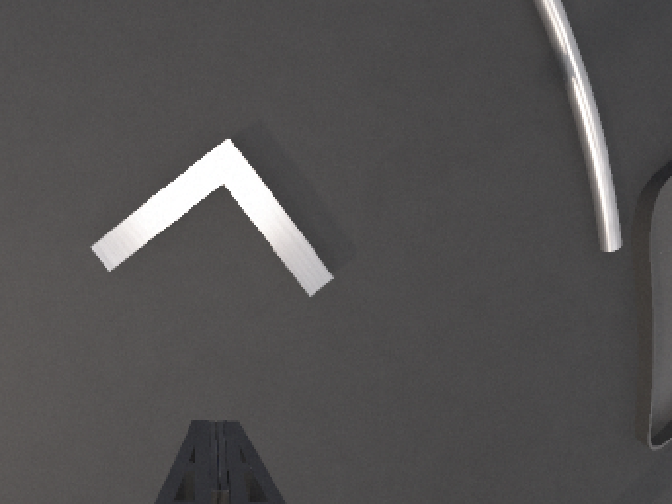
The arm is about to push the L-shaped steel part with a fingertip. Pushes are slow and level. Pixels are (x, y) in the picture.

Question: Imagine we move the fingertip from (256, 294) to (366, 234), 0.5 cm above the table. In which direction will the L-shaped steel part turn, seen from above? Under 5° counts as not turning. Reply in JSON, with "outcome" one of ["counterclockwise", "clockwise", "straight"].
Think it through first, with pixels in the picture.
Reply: In the picture, it goes mostly right.
The center of mass is at (219, 216).
The push's line passes below the center of mass.
Pushing right, below the center of mass, turns it counterclockwise.
Answer: {"outcome": "counterclockwise"}
